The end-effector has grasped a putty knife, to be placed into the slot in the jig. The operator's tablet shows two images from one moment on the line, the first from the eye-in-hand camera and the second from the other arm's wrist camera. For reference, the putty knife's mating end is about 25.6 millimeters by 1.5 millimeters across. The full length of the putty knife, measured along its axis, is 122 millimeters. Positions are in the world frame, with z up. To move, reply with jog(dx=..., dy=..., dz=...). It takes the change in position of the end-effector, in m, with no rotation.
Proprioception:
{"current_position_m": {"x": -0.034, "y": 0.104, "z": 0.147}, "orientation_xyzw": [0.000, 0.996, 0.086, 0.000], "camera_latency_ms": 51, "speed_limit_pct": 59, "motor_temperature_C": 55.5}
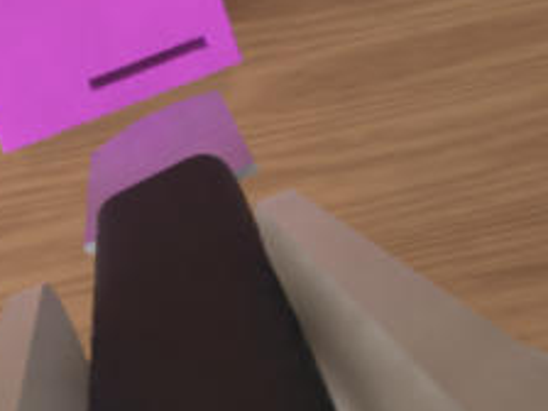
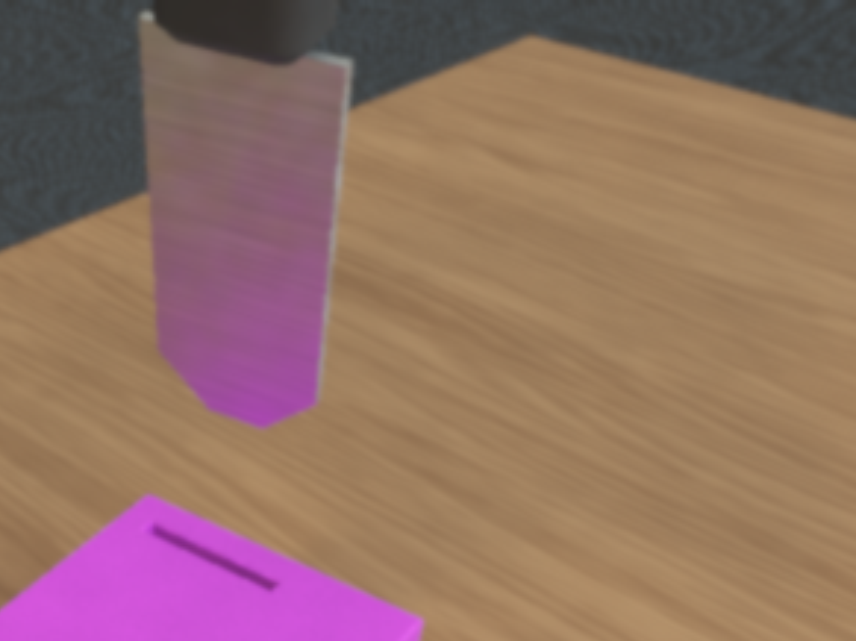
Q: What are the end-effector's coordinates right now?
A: {"x": -0.034, "y": 0.104, "z": 0.147}
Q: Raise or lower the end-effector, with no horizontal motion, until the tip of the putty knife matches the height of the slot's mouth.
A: jog(dx=0.000, dy=0.000, dz=-0.028)
